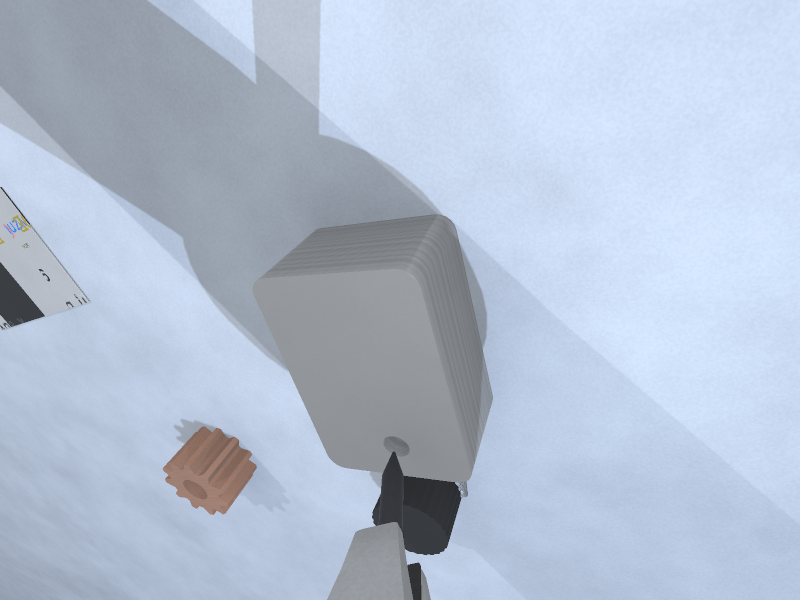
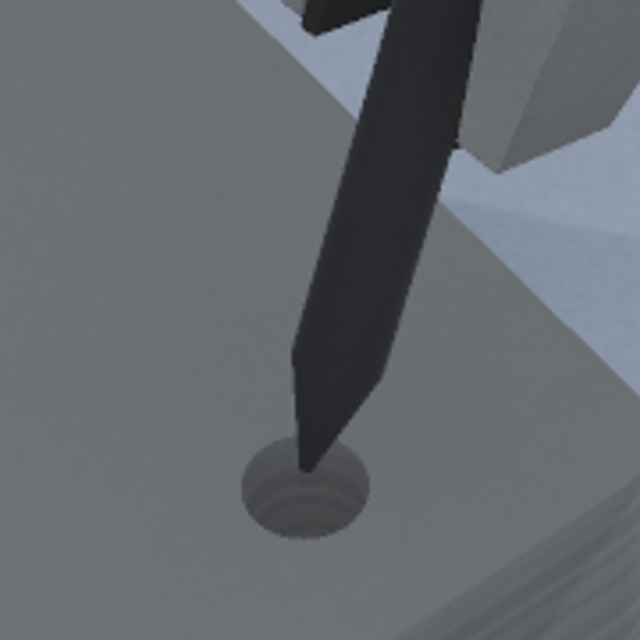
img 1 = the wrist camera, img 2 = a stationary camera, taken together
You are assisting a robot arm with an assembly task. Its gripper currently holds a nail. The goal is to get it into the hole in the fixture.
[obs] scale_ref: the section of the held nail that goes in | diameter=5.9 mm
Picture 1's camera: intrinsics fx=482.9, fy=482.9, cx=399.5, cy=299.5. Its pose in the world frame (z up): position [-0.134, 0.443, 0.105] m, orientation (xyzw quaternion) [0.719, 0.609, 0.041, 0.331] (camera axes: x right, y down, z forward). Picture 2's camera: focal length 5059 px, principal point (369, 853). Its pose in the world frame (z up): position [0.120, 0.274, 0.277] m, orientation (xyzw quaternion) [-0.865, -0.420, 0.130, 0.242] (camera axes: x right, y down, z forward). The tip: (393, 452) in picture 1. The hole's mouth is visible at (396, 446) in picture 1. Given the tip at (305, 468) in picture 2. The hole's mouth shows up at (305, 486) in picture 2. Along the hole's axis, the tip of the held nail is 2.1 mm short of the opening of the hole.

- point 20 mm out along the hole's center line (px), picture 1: (368, 505)
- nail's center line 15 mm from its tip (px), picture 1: (392, 495)
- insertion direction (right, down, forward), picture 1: [0.35, -0.53, 0.78]
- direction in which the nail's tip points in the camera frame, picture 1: [0.02, -0.45, 0.89]
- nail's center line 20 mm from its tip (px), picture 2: (380, 217)
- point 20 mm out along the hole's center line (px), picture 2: (294, 288)
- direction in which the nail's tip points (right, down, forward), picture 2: [-0.23, 0.70, 0.68]
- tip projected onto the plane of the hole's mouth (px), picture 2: (306, 488)
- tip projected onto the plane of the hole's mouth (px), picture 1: (396, 446)

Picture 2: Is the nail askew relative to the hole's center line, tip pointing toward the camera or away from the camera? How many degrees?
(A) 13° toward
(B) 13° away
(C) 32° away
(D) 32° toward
A

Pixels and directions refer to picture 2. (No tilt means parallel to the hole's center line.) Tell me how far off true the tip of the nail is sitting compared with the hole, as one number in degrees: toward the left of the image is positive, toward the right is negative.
15°

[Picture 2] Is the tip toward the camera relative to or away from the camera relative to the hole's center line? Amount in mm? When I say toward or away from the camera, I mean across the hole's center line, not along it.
0.1 mm toward
